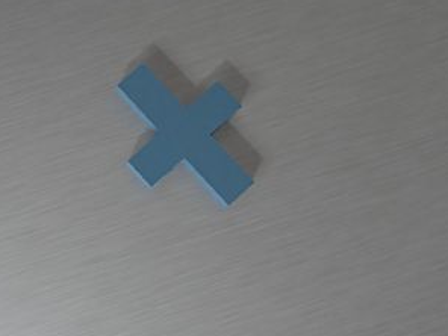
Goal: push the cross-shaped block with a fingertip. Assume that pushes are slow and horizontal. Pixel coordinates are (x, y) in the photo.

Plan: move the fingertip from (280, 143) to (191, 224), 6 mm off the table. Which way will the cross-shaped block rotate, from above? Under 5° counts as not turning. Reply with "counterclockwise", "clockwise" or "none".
clockwise
